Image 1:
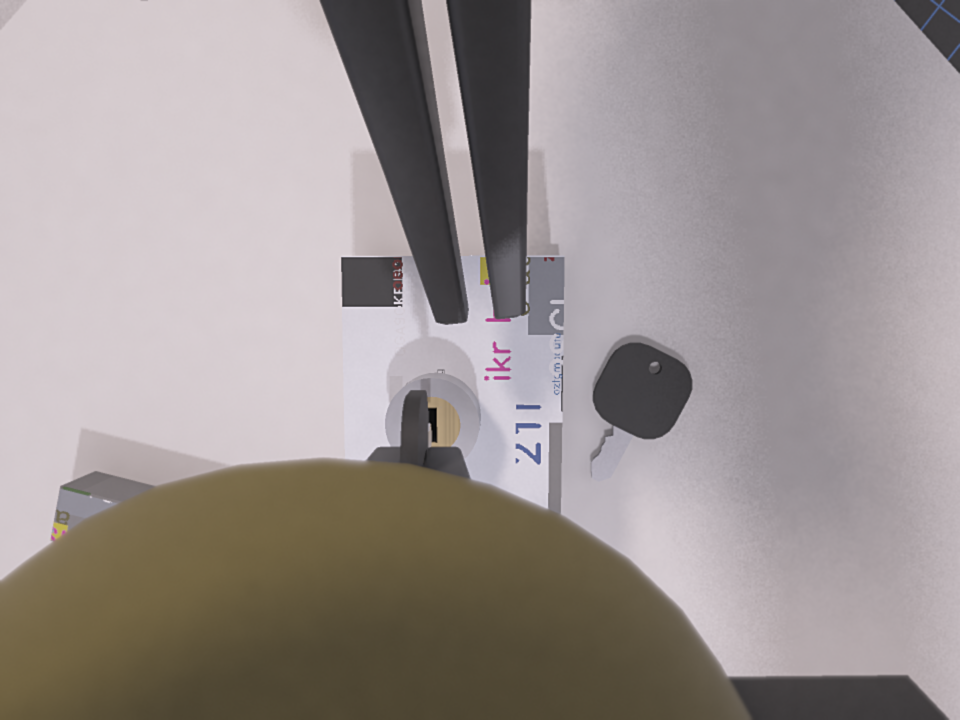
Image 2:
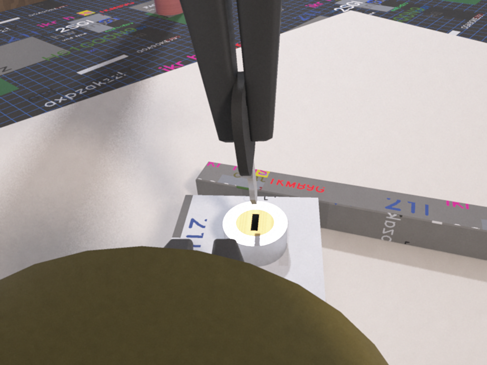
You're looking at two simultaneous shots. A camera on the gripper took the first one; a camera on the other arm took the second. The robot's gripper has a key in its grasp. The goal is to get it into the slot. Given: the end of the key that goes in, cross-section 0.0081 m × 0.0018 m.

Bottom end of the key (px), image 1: (427, 436)
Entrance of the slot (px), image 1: (431, 425)
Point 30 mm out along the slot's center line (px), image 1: (415, 455)
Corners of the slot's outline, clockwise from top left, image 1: (426, 407), (437, 407), (437, 442), (426, 442)
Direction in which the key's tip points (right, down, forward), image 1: [-0.02, -0.06, 1.00]
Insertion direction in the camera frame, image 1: [0.04, -0.10, 0.99]
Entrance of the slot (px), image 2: (255, 222)
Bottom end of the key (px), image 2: (254, 202)
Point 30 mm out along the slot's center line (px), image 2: (251, 153)
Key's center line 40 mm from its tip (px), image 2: (241, 100)
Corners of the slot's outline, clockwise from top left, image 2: (252, 213), (259, 214), (257, 231), (250, 230)
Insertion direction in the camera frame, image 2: [0.05, 0.79, 0.61]
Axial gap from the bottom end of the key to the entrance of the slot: 8.8 mm
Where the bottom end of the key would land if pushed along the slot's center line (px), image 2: (255, 220)
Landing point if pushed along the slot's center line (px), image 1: (431, 428)
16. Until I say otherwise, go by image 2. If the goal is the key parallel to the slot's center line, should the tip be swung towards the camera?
Yes
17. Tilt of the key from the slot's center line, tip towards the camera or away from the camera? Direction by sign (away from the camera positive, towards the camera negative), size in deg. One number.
+2
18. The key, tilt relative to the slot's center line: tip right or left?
Right
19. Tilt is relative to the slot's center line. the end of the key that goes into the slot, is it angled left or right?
right
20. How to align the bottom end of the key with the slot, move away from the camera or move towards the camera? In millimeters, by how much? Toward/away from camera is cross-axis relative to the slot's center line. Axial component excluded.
Towards, 1.0 mm
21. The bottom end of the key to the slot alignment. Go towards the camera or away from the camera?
Towards
